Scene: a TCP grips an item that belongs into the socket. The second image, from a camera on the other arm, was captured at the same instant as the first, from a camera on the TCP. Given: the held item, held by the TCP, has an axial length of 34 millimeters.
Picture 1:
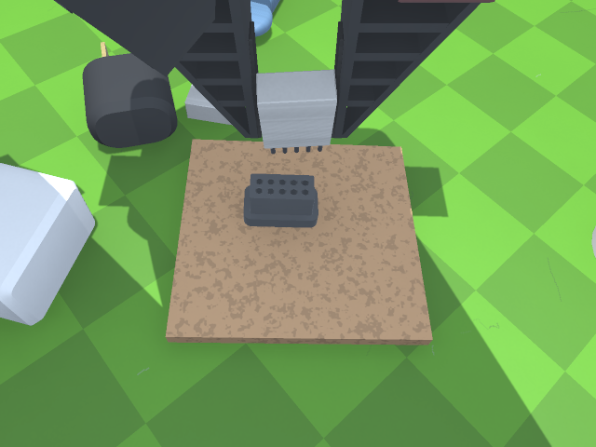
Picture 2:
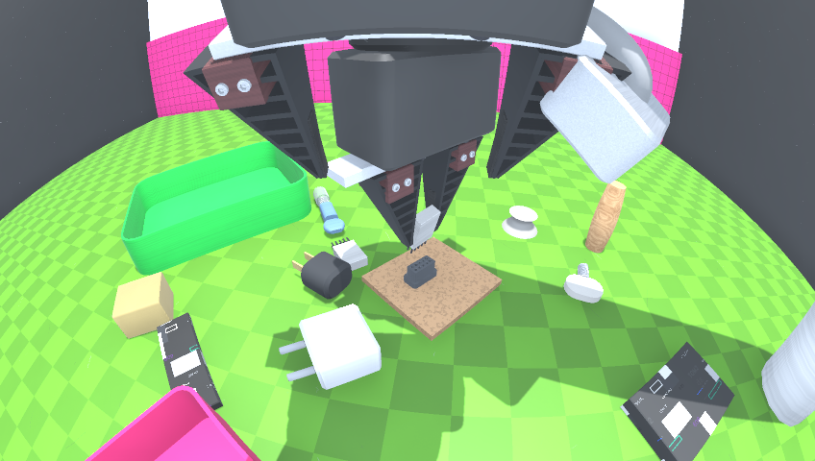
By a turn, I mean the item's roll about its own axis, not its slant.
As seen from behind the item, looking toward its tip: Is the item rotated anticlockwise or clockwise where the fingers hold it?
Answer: Anticlockwise

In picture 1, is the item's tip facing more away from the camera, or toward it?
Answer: Away

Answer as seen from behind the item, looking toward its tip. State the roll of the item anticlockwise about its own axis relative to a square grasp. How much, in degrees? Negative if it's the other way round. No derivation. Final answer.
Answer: 3
